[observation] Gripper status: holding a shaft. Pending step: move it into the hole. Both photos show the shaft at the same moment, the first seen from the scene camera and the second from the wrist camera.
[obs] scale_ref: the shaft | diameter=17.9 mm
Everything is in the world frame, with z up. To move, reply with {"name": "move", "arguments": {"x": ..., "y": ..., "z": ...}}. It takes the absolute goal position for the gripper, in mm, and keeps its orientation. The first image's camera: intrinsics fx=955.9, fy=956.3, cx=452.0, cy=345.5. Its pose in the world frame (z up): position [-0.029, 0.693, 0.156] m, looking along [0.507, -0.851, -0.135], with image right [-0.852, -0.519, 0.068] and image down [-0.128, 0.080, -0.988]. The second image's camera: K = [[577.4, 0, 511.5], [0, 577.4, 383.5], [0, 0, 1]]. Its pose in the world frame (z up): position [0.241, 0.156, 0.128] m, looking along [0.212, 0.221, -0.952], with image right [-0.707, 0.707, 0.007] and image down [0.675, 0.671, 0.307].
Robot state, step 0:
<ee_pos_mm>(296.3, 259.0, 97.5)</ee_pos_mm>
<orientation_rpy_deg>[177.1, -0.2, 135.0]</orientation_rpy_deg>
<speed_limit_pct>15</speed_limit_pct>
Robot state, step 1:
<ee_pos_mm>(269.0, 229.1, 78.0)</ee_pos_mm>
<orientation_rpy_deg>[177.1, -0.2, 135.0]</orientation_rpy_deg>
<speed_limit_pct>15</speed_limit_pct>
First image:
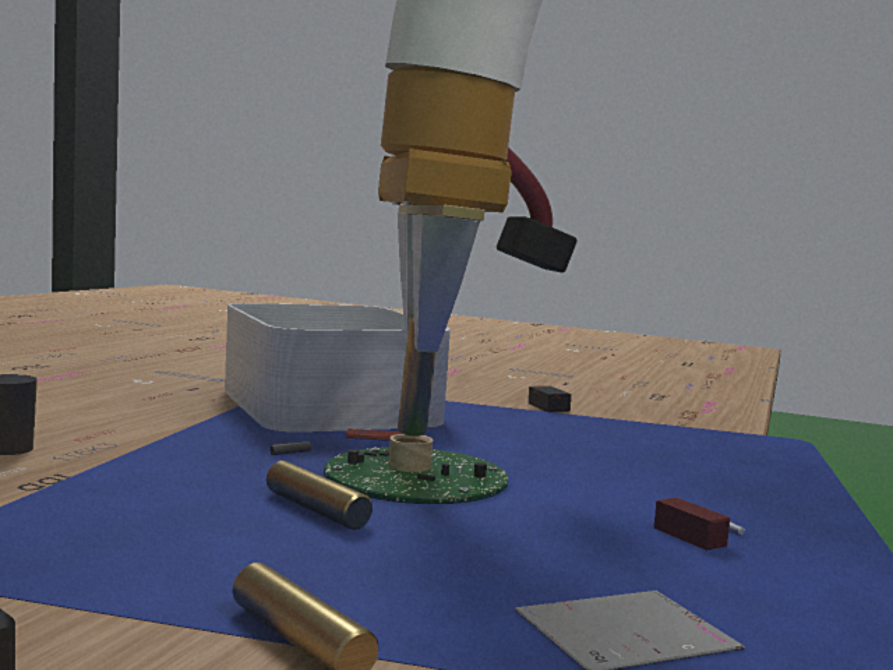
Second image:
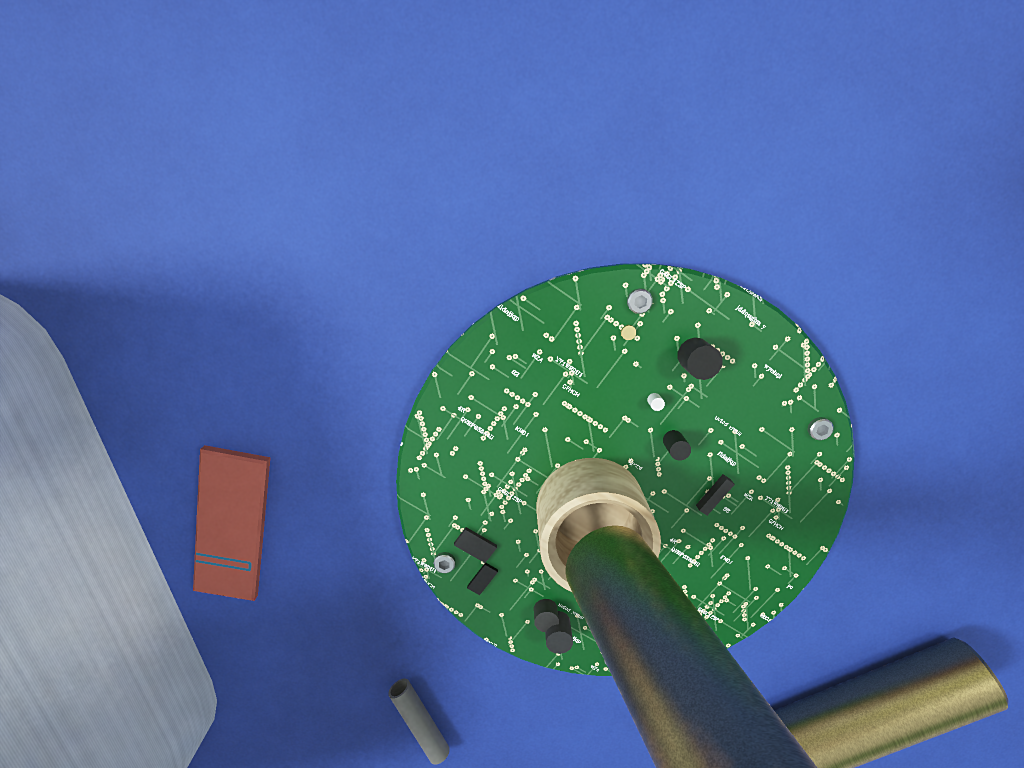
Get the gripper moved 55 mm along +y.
{"name": "move", "arguments": {"x": 269.0, "y": 284.1, "z": 78.0}}
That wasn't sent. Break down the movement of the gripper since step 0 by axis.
(-27.3, -29.9, -19.5)
